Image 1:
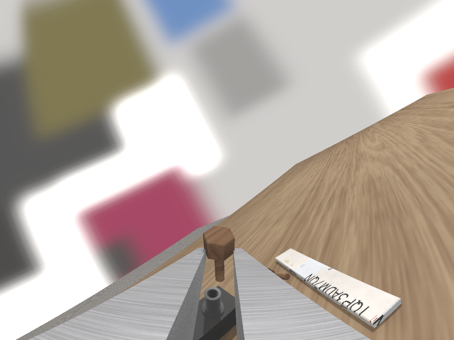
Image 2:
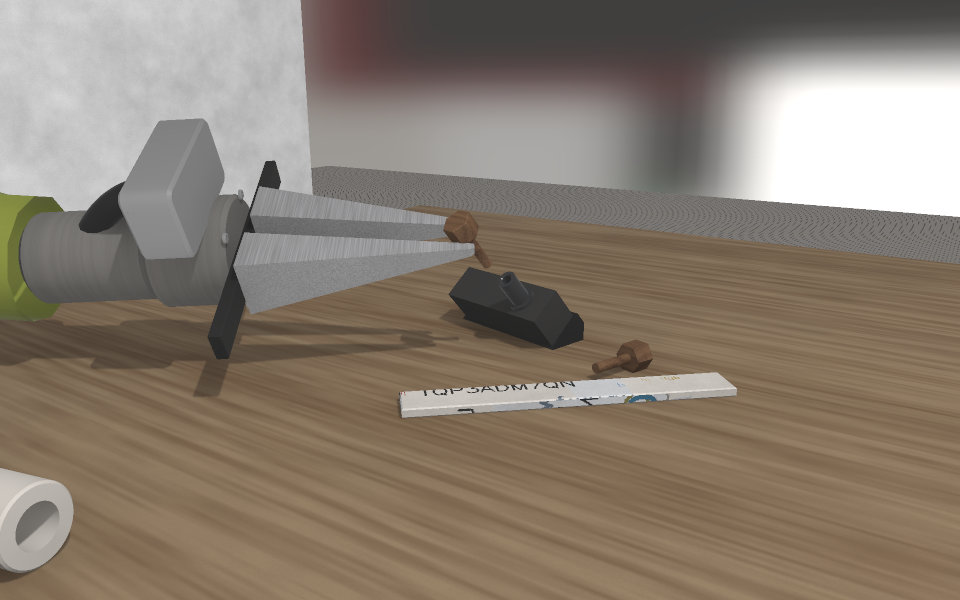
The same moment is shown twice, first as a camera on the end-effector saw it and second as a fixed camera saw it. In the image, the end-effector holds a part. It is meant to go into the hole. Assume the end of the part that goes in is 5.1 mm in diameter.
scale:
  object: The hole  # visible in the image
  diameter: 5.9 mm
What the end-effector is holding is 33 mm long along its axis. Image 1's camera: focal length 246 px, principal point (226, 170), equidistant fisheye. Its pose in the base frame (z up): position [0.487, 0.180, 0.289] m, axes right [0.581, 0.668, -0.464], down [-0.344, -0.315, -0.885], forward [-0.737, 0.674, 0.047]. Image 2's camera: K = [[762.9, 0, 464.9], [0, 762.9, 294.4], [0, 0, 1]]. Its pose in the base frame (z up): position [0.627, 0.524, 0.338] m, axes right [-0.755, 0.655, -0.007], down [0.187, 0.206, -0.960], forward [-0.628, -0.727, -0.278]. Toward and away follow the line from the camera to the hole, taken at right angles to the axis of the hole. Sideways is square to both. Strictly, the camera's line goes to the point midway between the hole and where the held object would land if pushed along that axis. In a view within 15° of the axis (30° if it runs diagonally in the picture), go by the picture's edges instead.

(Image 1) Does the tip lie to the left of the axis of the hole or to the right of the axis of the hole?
right

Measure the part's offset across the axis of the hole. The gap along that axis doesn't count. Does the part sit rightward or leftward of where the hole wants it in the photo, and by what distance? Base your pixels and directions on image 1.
Rightward, 4.3 mm

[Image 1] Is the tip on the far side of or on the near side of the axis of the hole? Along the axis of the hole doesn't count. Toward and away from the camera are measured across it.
near side
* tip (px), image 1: (219, 278)
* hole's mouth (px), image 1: (212, 293)
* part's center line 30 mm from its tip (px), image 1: (218, 239)
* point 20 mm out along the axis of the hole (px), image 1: (212, 273)
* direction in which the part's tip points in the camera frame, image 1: [0.00, 0.90, 0.44]
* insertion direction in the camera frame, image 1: [-0.02, 0.90, 0.44]
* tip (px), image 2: (487, 264)
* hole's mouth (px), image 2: (506, 279)
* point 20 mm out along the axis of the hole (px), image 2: (488, 254)
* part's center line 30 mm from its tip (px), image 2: (458, 224)
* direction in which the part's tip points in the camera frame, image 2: [0.49, 0.63, 0.60]
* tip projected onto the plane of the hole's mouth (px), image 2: (503, 286)
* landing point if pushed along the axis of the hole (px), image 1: (219, 295)
